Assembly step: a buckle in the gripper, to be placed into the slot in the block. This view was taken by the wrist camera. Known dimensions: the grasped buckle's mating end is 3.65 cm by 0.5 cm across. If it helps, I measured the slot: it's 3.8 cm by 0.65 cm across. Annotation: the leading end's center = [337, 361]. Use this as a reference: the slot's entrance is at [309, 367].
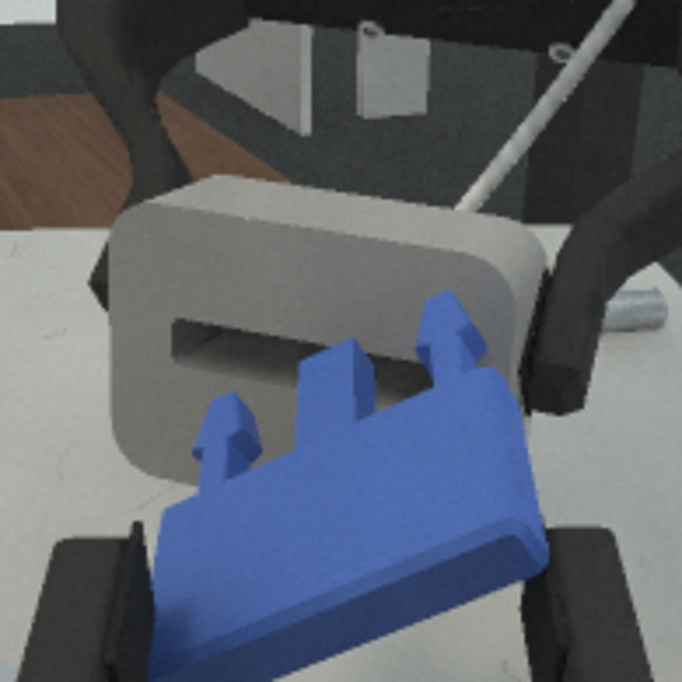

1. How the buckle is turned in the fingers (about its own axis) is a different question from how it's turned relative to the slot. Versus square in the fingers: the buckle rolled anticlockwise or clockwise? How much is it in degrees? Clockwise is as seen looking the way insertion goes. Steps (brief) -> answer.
Across its leading end, its midline runs from [219, 415] to [460, 303]
Square in the fingers, that would run from [195, 361] to [475, 360]
So it's rolled about 30° anticlockwise
=> Anticlockwise, 30°
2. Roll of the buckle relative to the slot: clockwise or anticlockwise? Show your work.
Across its leading end, its midline runs from [219, 415] to [460, 303]
Matched to the slot, that would run from [195, 361] to [475, 360]
So it's rolled about 30° anticlockwise
=> Anticlockwise
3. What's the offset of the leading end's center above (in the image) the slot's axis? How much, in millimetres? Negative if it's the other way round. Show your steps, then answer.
Leading end at [337, 361], slot at [309, 367]
Gap along the axis ≈ 5.0 mm
Pushed straight in, it lands at [352, 347]
Its miss has a component of 23.6 px toward the top of the picture
Scale that way ≈ 7.64 px/mm
Offset = 23.6 / 7.64 = 3.1 mm
=> +3.1
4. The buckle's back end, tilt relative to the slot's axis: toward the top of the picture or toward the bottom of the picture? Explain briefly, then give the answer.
Leading end at [337, 361]
30 mm back along its center line: [336, 553]
If it were straight, that would be at [219, 467]
The difference has a component of 88.9 px toward the bottom of the picture
At about 9.49 px/mm, that's 88.9 / 9.49 = 9.4 mm
Its back end leans asin(9.4 / 30) = 18° that way, so its leading end points toward the top of the picture
=> Down
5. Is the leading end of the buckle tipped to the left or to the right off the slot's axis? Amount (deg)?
Left, 19°
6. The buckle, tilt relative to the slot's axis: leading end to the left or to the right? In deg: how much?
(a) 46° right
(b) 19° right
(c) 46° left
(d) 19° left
d
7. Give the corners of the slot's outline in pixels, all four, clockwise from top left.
[171, 316], [458, 369], [453, 419], [171, 364]
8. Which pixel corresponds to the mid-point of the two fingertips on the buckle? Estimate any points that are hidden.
[341, 566]
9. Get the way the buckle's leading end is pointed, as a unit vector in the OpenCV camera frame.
[-0.09, -0.59, 0.80]
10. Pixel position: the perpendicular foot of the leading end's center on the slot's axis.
[293, 381]
